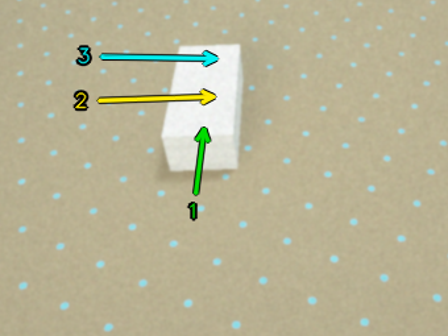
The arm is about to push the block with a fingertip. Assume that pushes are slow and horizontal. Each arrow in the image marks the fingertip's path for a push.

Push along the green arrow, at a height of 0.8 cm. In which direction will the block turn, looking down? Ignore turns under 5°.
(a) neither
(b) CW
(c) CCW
a
